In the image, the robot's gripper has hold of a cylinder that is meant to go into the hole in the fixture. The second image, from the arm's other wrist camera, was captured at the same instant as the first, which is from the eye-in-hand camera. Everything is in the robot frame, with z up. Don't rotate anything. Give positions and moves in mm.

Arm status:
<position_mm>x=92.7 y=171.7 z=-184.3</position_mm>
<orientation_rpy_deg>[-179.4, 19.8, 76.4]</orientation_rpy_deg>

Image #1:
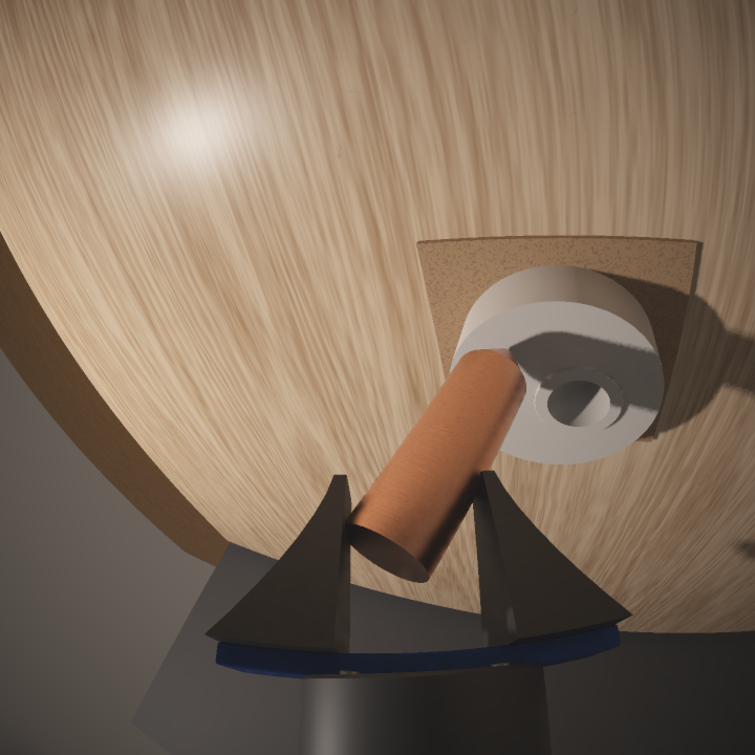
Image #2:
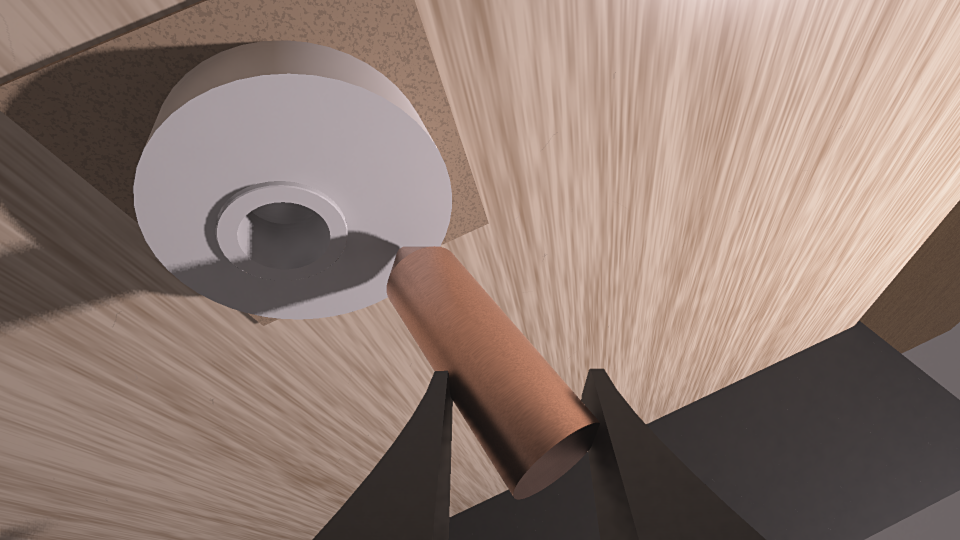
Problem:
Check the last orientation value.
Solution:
[-179.4, 19.8, 76.4]

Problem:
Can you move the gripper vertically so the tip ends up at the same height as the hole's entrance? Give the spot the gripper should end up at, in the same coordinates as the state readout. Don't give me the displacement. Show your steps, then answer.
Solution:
Now at x=92.7 y=171.7 z=-184.3
Move by x=0.0 y=0.0 z=-0.8
x: 92.7 + 0.0 = 92.7
y: 171.7 + 0.0 = 171.7
z: -184.3 - 0.8 = -185.1
Answer: x=92.7 y=171.7 z=-185.1

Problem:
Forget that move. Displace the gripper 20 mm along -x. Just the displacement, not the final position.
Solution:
x=-20.0 y=0.0 z=0.0
